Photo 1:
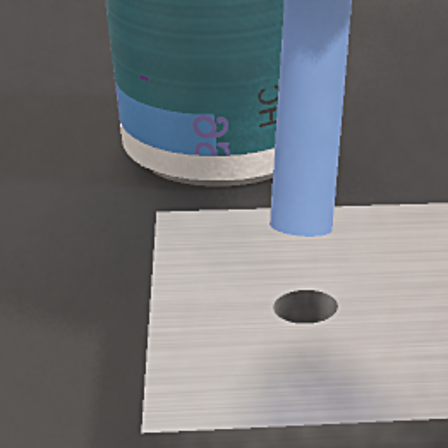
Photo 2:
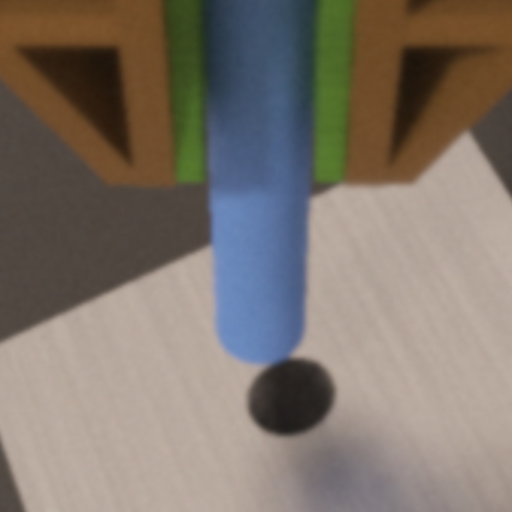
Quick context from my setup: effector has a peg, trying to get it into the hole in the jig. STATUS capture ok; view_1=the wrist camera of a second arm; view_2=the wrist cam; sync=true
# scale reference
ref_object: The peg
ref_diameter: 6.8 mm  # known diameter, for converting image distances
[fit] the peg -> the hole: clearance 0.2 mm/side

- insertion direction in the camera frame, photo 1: [-0.04, 0.78, 0.63]
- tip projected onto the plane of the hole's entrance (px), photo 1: (304, 306)
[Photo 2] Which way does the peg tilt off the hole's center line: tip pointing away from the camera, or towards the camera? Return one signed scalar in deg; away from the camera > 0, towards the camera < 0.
6
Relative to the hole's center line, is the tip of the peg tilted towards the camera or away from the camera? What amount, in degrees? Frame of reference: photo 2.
away, 6 degrees
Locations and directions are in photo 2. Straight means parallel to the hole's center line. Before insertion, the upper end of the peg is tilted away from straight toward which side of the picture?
Right
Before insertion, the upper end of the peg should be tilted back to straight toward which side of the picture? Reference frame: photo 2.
Left
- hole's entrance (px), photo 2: (291, 396)
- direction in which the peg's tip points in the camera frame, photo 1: [-0.12, 0.89, 0.44]
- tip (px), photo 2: (260, 325)
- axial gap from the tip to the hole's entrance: 10 mm
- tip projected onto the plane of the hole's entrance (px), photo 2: (289, 395)
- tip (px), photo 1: (301, 226)
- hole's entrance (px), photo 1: (305, 306)
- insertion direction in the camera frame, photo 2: [0.23, 0.60, 0.77]
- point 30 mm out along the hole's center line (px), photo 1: (295, 51)
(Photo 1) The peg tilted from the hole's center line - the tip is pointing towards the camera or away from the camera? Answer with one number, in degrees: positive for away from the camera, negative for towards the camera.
-12
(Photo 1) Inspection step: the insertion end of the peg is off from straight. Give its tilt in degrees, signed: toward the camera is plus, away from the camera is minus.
12°
